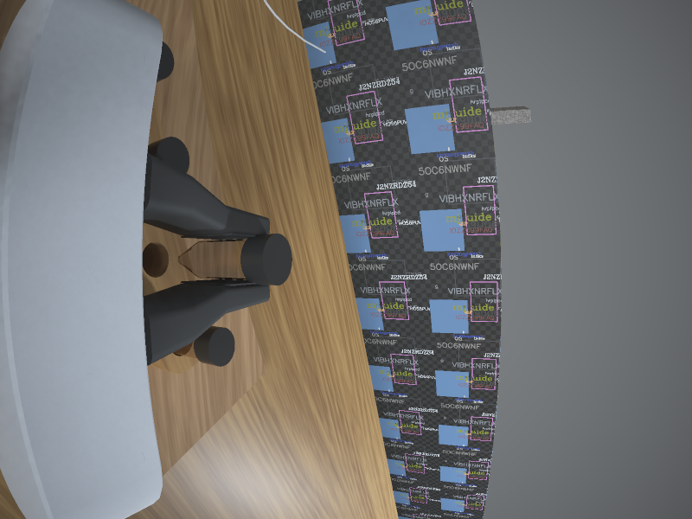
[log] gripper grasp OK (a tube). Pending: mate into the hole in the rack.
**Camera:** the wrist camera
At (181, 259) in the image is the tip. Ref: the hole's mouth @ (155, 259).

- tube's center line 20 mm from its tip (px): (215, 259)
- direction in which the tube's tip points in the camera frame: [-0.91, 0.00, 0.42]
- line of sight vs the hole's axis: 37.2°
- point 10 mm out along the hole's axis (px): (169, 259)
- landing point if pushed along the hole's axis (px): (152, 260)
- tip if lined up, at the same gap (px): (184, 259)
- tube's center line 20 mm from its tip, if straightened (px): (215, 258)
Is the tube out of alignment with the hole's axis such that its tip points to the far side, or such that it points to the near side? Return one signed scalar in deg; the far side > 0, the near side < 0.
+0.3
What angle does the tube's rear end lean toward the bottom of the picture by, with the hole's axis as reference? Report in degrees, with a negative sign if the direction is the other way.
+0.8
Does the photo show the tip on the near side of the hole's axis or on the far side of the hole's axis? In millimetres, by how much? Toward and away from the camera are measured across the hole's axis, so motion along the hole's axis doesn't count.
2 mm to the near side
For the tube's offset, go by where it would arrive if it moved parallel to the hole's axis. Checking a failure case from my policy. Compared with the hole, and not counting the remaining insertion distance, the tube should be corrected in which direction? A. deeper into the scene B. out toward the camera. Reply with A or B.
A
